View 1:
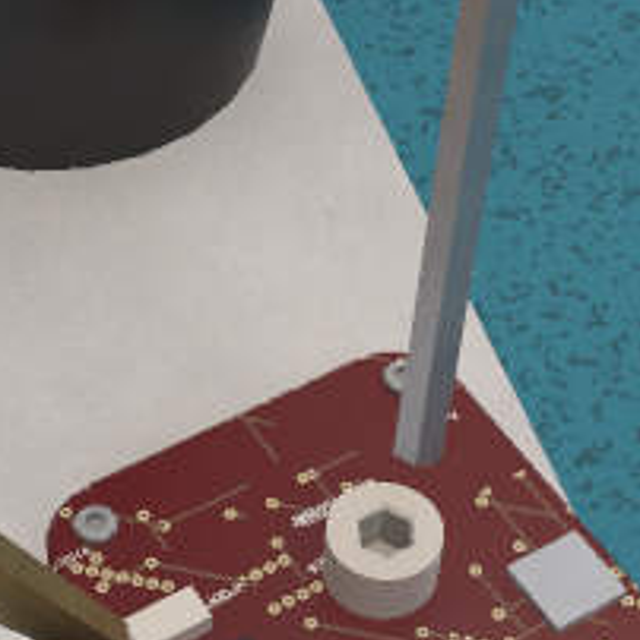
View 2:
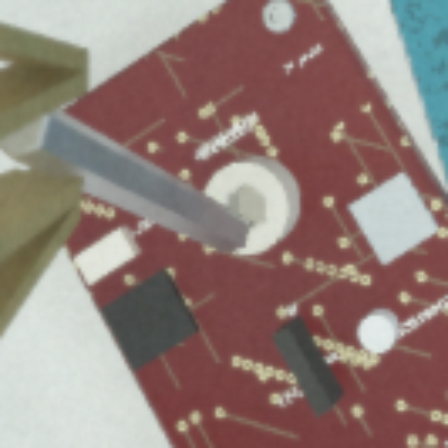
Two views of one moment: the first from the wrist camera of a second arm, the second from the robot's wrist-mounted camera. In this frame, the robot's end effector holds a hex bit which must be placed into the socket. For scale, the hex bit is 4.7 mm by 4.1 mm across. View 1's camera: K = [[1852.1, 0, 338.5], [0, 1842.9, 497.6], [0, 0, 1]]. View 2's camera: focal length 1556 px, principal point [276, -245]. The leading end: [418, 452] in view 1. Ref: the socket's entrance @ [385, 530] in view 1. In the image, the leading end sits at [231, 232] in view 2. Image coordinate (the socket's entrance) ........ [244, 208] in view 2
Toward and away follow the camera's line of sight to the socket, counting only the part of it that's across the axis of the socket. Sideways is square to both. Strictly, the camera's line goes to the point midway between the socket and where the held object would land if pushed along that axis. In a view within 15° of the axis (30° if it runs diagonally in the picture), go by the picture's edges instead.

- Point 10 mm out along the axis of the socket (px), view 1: [392, 465]
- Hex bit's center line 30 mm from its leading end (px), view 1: [467, 138]
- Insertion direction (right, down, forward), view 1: [-0.05, 0.58, 0.81]
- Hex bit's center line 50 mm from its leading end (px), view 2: [105, 169]
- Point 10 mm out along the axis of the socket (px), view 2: [221, 220]
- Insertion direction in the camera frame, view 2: [0.24, 0.13, 0.96]
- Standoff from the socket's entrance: 12.9 mm
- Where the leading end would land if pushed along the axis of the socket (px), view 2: [260, 215]
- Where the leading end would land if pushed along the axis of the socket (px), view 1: [406, 537]
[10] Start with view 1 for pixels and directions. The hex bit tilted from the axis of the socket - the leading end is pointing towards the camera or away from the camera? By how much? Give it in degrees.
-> Towards, 15 degrees
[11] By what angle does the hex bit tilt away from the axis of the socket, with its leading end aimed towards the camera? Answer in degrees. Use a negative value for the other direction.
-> 15
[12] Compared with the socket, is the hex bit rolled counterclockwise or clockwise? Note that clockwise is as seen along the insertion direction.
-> Clockwise
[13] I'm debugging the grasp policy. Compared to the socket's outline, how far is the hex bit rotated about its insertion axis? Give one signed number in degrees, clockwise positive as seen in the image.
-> 13°
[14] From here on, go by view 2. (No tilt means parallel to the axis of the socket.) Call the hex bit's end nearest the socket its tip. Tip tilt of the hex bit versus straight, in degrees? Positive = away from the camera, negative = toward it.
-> +10°
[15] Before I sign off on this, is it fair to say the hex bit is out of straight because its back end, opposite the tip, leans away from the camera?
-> No
